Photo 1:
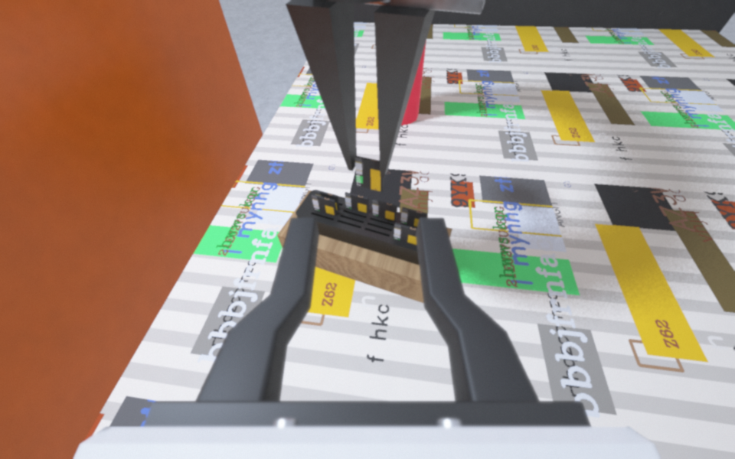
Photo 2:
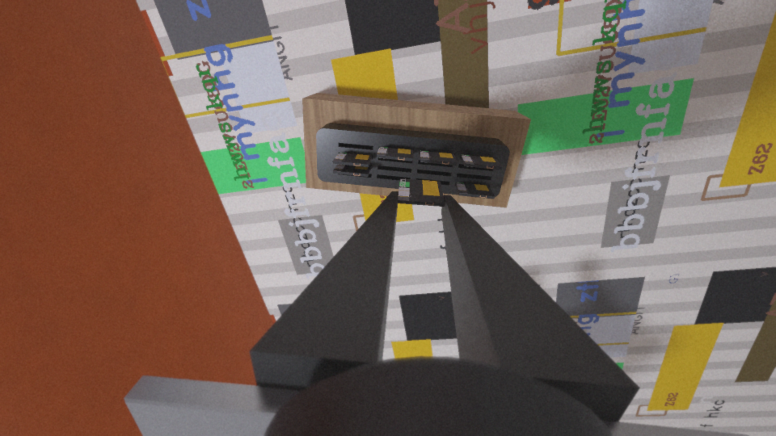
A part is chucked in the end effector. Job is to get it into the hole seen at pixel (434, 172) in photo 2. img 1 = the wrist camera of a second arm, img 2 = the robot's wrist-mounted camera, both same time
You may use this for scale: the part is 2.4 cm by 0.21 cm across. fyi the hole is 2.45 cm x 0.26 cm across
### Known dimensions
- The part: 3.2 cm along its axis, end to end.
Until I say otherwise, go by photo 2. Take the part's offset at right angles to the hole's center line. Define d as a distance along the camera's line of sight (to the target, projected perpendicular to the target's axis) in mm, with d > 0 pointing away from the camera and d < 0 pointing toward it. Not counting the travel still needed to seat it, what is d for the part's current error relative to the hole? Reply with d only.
-9.8
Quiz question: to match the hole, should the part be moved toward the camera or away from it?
Away from it
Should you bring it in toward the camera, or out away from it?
Out away from it
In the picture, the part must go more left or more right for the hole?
More right
